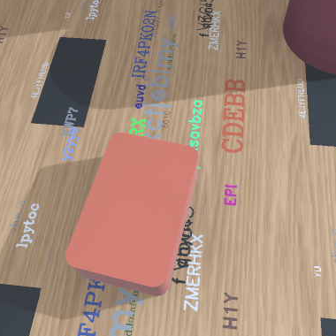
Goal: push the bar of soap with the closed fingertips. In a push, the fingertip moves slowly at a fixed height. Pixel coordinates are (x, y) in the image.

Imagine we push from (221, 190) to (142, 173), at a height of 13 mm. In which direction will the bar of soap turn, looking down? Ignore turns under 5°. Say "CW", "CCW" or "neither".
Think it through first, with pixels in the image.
In the image, it goes mostly left.
The center of mass is at (138, 210).
The push's line passes above the center of mass.
Pushing left, above the center of mass, turns it counterclockwise.
Answer: CCW
